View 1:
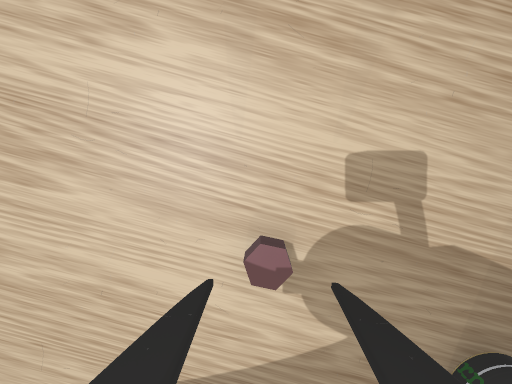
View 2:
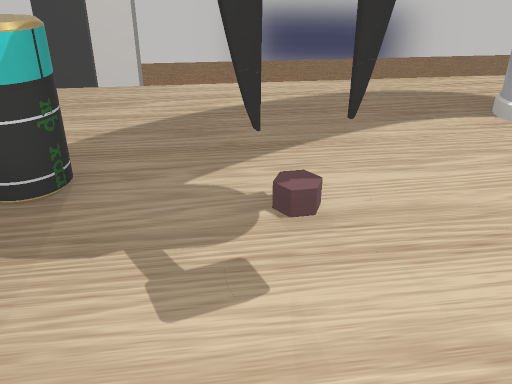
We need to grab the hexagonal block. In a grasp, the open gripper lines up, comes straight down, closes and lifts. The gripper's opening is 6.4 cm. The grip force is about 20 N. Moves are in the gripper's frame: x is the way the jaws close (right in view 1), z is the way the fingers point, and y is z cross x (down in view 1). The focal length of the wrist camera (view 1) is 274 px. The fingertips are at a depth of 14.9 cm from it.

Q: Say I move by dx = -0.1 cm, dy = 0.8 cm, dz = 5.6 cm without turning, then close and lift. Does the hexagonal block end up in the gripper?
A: Yes.

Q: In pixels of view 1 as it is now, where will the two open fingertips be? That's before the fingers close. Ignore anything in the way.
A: [225, 258] and [311, 261]
